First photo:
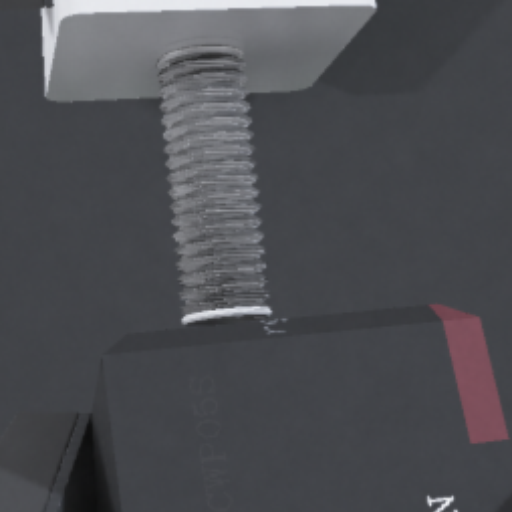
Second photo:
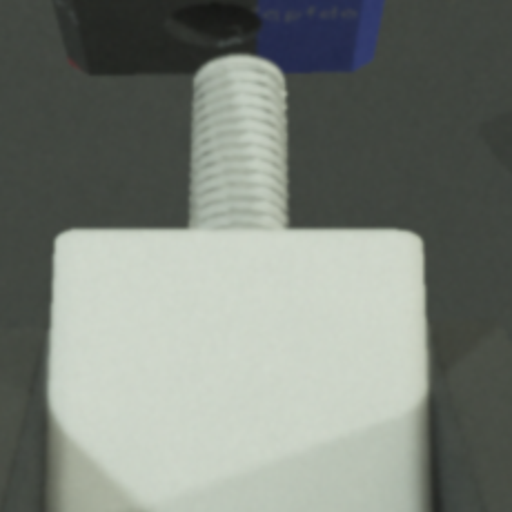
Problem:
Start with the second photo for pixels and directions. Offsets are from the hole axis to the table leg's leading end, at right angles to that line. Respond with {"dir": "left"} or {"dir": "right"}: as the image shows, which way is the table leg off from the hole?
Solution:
{"dir": "right"}

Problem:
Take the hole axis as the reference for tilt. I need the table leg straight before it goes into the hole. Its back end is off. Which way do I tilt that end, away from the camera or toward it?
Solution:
Away from the camera.
